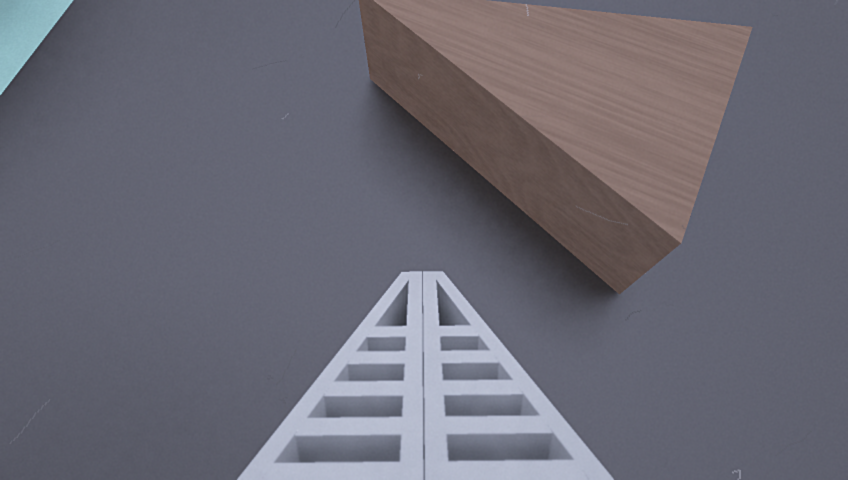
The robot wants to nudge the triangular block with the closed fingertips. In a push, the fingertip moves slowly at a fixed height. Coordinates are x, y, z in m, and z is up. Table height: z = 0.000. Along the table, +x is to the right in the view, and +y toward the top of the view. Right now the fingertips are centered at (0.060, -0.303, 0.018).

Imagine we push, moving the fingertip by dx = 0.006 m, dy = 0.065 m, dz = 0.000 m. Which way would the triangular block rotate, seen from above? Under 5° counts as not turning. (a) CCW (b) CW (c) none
b

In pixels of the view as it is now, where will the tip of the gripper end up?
(444, 67)

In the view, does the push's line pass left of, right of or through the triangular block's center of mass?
Left of it
